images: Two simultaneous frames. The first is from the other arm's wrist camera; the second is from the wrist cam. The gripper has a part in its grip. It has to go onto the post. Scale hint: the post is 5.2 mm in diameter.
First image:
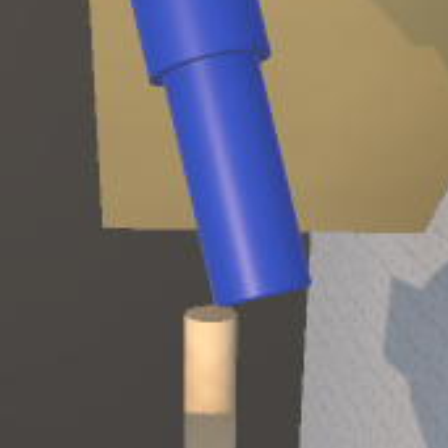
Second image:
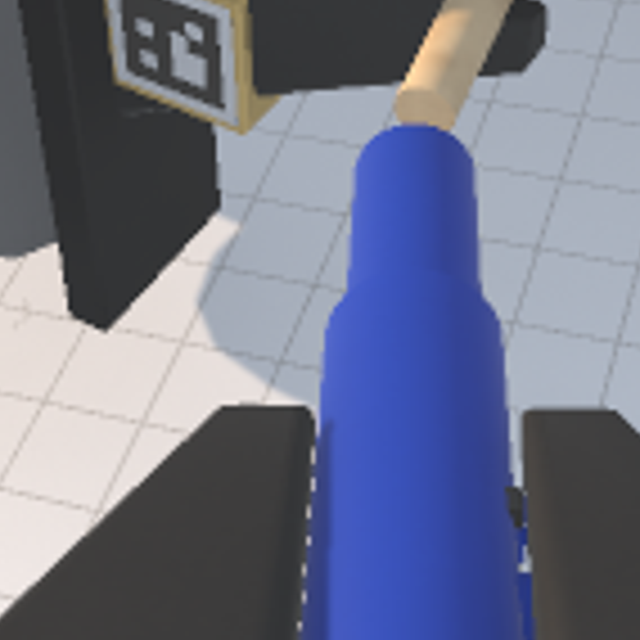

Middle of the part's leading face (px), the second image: [414, 174]
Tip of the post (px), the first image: [211, 313]
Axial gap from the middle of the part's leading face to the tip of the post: 1.9 mm
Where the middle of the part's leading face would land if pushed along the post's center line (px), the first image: [263, 314]
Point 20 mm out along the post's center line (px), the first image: [212, 113]
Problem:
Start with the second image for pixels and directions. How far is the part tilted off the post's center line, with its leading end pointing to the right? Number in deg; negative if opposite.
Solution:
-12
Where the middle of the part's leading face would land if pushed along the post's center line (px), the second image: [421, 160]
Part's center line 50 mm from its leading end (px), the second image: [412, 616]
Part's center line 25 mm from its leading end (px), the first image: [207, 53]
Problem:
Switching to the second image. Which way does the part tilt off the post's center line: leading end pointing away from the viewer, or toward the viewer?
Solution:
Away
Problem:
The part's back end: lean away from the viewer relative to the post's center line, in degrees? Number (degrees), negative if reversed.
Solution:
-19
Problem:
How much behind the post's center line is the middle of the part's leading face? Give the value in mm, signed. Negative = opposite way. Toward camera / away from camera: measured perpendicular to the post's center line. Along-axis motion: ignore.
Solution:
5.0
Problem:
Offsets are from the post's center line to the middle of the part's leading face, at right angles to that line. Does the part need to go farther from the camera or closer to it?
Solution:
Closer to the camera, by 5.0 mm.
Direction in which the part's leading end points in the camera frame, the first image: [0.23, 0.97, -0.05]
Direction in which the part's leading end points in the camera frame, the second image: [0.04, -0.44, 0.90]
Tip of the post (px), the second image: [424, 112]
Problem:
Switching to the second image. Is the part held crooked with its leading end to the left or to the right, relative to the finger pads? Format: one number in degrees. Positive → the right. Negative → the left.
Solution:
0
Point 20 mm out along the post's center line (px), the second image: [339, 286]
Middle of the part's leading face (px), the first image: [264, 297]
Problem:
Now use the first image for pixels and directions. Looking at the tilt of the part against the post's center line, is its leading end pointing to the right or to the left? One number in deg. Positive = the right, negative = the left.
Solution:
14
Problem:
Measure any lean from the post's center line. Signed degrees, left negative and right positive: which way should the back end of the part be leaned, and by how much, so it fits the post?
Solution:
+14°
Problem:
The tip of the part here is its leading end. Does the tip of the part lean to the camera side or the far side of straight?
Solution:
It leans to the camera side, by 18°.
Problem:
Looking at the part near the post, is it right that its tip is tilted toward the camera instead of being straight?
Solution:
Yes
